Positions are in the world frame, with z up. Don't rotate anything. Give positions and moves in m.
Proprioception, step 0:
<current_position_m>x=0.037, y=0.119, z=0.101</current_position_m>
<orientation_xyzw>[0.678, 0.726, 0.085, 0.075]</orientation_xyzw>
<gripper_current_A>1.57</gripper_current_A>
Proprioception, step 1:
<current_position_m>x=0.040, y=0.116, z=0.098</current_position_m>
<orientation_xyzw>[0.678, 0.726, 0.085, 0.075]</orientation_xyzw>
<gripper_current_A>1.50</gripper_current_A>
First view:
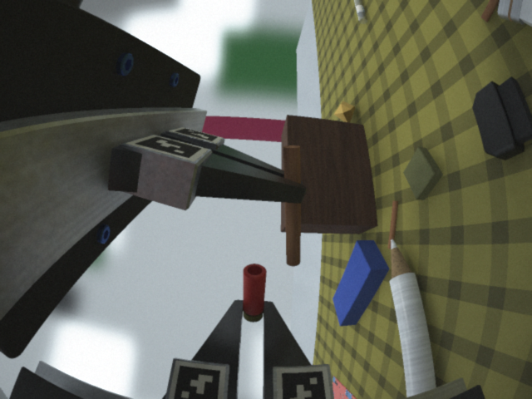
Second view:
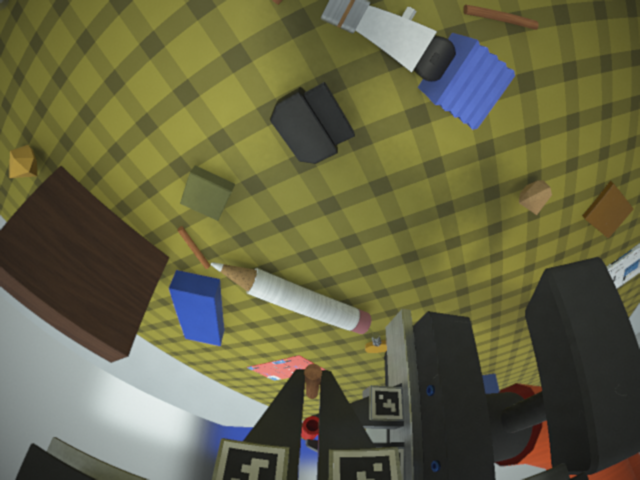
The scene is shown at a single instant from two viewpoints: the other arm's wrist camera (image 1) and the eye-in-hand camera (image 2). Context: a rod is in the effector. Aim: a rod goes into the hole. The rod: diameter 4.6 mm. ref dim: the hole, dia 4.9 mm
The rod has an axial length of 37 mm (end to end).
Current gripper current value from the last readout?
1.50 A
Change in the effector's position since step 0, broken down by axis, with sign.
x=0.003, y=-0.003, z=-0.003
